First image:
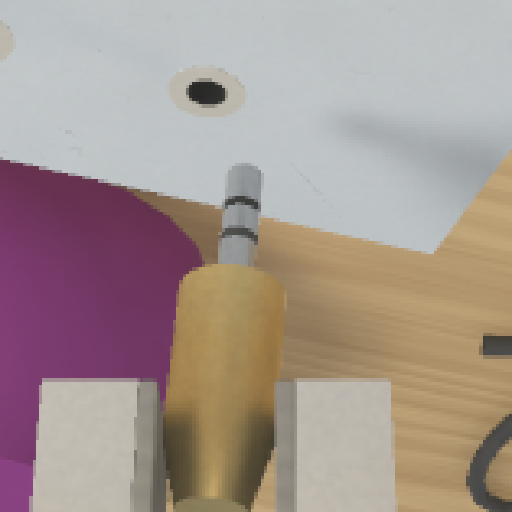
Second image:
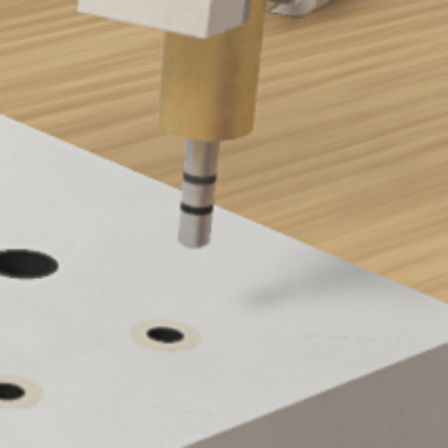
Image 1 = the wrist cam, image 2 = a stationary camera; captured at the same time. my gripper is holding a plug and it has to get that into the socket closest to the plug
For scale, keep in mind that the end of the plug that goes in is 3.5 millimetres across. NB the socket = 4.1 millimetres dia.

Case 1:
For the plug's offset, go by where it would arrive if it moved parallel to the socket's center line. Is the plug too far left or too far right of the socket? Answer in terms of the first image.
right
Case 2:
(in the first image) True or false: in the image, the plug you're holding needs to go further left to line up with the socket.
True
